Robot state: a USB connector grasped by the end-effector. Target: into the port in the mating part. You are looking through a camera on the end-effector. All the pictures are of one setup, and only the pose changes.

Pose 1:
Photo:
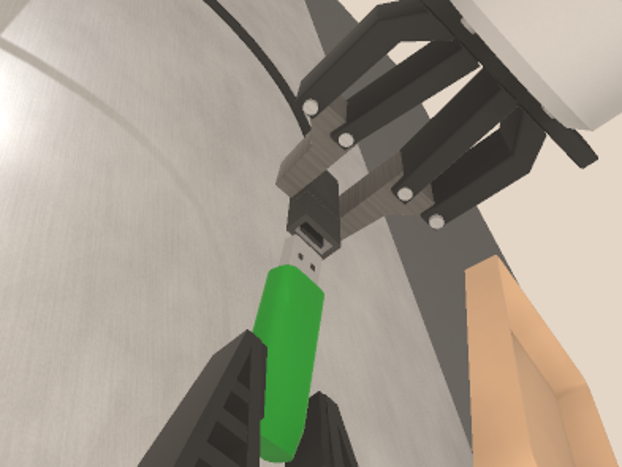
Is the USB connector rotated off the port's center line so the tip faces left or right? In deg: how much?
right, 6.9°
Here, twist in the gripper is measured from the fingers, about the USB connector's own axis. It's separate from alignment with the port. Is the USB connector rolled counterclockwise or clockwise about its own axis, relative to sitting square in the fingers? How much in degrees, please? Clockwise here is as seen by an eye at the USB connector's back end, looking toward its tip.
clockwise, 4.0°
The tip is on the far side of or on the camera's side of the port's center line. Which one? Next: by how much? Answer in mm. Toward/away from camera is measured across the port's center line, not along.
camera's side, 4.0 mm
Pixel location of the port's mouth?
(313, 238)
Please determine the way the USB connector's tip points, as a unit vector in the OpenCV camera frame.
[0.19, -0.59, 0.78]

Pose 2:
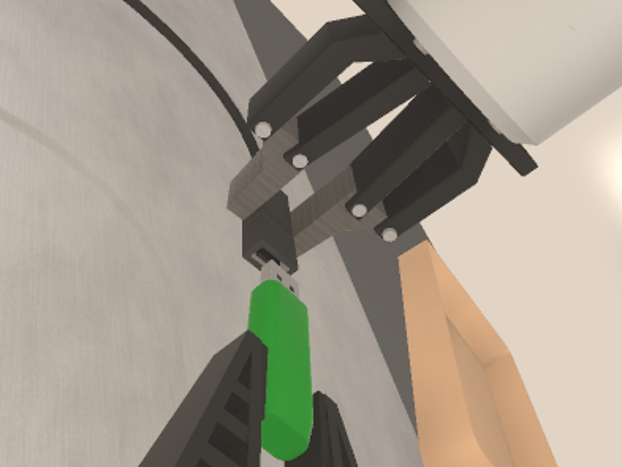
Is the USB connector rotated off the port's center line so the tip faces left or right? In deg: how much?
right, 4.5°
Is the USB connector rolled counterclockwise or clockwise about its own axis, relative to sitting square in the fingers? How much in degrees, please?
0.0°
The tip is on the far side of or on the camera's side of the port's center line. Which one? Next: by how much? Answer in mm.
far side, 3.2 mm
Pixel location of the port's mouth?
(270, 262)
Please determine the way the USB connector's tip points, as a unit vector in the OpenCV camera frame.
[0.00, -0.34, 0.94]

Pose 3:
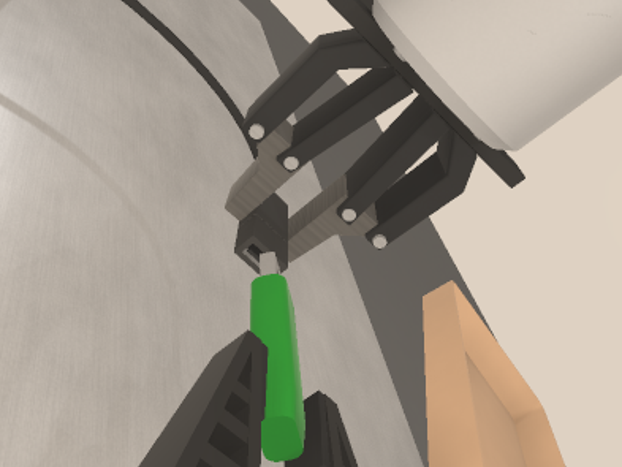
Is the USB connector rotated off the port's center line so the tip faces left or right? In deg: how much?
left, 3.8°
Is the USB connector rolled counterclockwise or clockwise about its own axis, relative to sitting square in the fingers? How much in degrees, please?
clockwise, 31.0°
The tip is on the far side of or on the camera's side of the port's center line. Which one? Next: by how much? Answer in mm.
camera's side, 3.7 mm
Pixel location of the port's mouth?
(261, 259)
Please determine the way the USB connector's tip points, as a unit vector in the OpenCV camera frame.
[-0.06, -0.40, 0.91]

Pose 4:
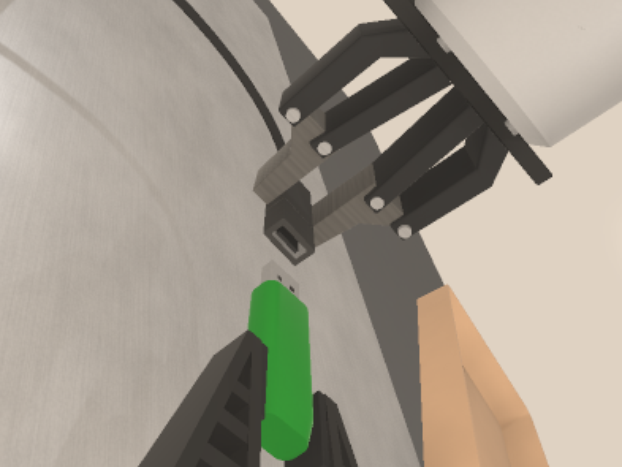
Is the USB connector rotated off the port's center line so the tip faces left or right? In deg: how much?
0.0°
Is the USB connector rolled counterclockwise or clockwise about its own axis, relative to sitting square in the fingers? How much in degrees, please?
0.0°
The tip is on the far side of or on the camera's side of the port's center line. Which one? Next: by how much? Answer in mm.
far side, 3.8 mm
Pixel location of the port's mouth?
(289, 242)
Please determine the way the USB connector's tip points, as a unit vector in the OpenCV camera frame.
[0.00, -0.34, 0.94]

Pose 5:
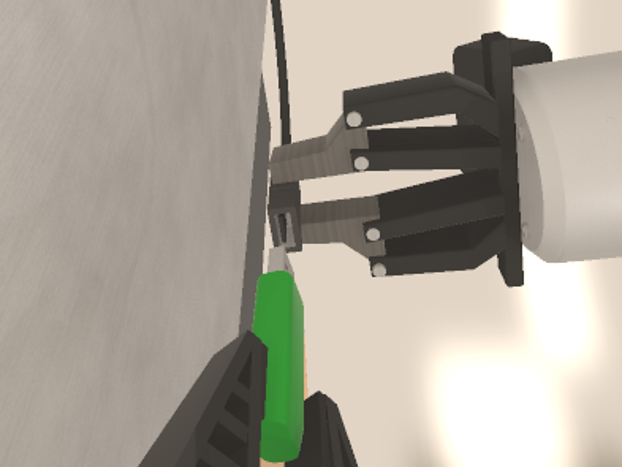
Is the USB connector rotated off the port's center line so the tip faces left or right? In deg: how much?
right, 0.7°
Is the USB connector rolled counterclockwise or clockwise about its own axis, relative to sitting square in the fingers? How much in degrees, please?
clockwise, 26.7°
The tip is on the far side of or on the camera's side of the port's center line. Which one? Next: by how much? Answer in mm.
far side, 4.1 mm
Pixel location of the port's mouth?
(285, 230)
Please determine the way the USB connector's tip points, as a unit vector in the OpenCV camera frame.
[0.02, -0.46, 0.89]

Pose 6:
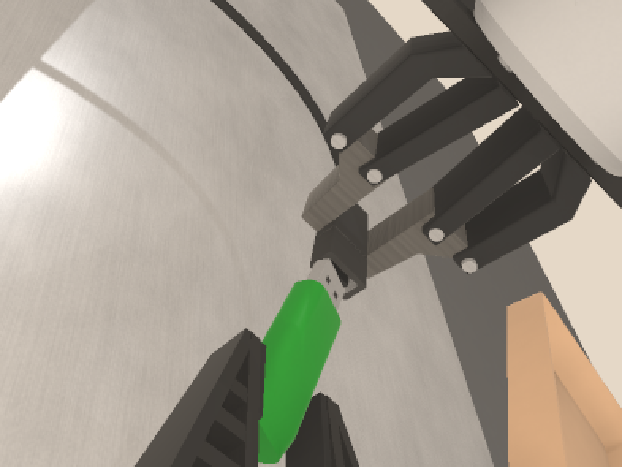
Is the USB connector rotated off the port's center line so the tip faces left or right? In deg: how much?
right, 13.2°
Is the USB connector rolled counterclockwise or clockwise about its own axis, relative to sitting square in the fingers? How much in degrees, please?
clockwise, 14.5°
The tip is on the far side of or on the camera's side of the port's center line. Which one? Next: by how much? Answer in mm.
camera's side, 2.0 mm
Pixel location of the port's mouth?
(338, 276)
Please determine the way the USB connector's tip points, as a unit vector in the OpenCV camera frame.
[0.38, -0.39, 0.84]

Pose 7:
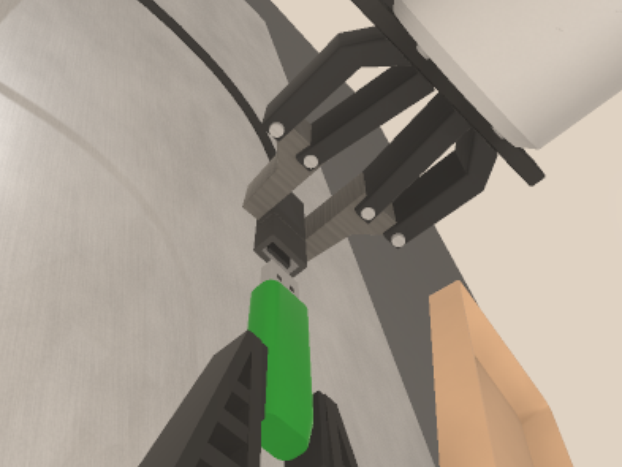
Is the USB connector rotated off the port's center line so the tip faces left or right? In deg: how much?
0.0°
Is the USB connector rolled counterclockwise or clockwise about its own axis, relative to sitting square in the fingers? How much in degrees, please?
0.0°
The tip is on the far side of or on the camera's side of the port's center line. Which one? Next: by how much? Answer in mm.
0.0 mm
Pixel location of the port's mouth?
(280, 258)
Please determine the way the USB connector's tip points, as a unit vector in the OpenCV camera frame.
[0.00, -0.34, 0.94]

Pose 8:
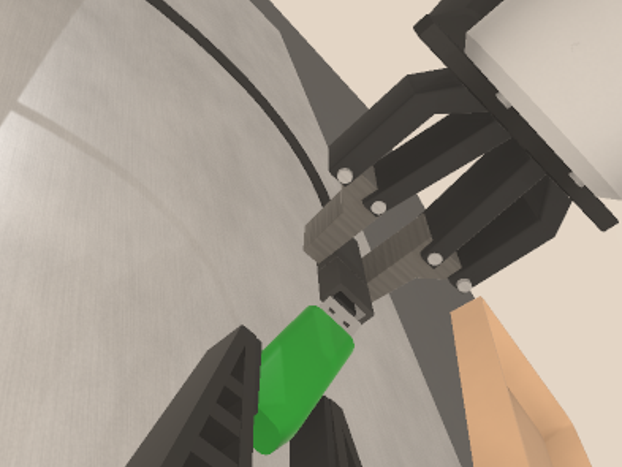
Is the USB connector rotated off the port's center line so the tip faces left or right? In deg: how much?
right, 24.3°
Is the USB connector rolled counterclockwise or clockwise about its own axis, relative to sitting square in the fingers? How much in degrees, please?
counterclockwise, 20.4°
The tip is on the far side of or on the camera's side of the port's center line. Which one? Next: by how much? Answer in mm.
camera's side, 1.7 mm
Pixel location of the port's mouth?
(347, 307)
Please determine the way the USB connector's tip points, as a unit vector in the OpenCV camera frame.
[0.45, -0.08, 0.89]
